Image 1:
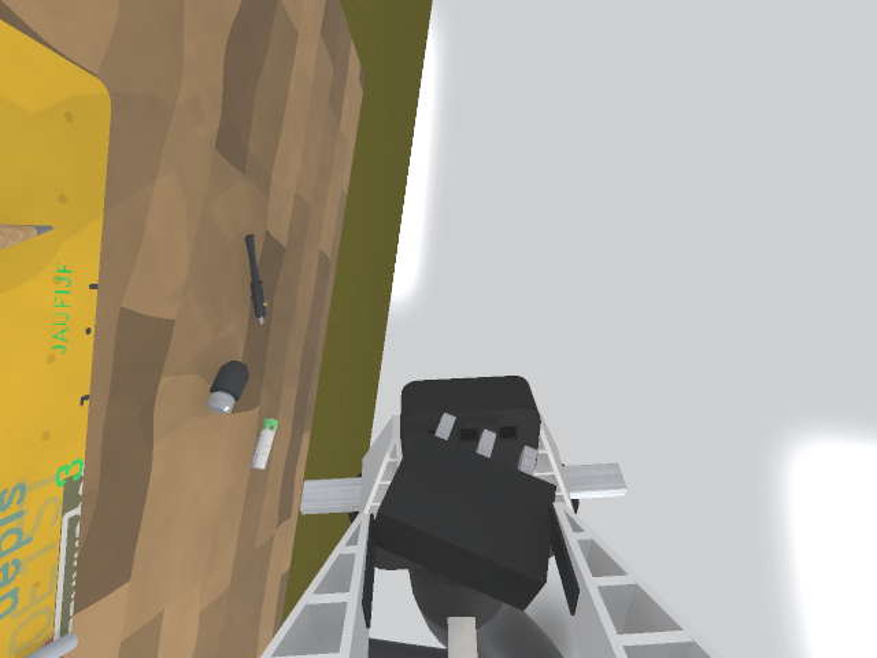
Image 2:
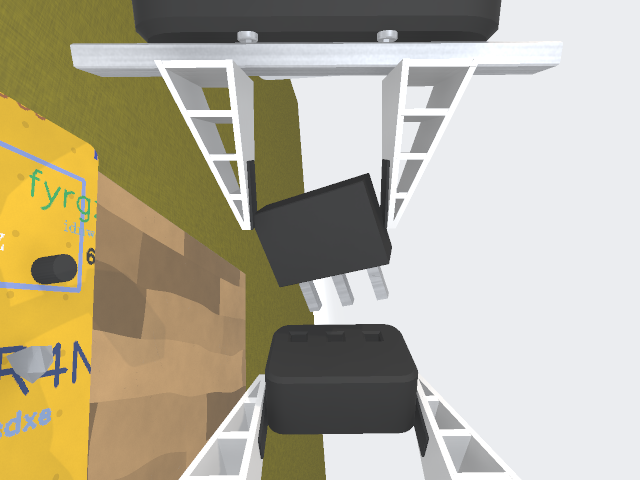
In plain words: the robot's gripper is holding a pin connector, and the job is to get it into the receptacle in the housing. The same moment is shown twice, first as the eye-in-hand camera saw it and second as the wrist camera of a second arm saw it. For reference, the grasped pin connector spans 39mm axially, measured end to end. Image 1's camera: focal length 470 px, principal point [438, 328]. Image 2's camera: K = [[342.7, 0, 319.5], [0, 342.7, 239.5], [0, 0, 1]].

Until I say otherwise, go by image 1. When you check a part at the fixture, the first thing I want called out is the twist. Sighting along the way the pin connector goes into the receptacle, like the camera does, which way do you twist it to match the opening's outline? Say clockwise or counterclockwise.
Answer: counterclockwise
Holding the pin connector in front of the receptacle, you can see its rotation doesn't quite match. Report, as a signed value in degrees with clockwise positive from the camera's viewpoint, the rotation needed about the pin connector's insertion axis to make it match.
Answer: -16 degrees
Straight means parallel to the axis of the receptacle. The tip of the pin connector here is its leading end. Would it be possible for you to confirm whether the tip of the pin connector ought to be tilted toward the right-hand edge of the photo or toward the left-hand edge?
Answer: It ought to be tilted toward the left-hand edge.
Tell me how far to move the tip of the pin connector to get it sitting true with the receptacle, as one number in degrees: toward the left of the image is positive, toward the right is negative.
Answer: 19°
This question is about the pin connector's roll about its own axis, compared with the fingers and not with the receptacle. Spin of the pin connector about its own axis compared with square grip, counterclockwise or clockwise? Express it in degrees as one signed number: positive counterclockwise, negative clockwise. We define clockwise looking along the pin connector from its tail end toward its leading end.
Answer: -16
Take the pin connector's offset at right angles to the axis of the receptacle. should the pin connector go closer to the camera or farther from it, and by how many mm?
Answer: farther from the camera, 6.9 mm
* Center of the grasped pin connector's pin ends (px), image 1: [488, 435]
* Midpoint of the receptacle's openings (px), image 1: [468, 436]
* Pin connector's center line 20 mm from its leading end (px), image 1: [472, 491]
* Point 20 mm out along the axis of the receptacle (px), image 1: [475, 489]
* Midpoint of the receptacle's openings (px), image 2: [335, 336]
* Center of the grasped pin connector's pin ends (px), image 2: [348, 302]
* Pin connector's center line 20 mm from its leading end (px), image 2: [329, 249]
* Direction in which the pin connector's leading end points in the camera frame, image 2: [0.33, 0.91, 0.26]
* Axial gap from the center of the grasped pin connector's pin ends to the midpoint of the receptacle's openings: 8.1 mm
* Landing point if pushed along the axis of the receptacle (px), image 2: [348, 324]
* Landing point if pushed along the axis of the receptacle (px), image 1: [484, 416]
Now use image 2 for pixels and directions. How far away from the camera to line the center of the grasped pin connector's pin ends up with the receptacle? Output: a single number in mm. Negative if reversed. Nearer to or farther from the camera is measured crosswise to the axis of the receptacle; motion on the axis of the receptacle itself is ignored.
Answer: -8.0
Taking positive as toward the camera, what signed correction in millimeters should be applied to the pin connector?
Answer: +8.0 mm
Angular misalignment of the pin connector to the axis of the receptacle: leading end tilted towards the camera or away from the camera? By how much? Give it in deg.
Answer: 2° away
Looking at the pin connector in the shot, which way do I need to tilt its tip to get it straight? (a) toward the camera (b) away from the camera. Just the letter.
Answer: a
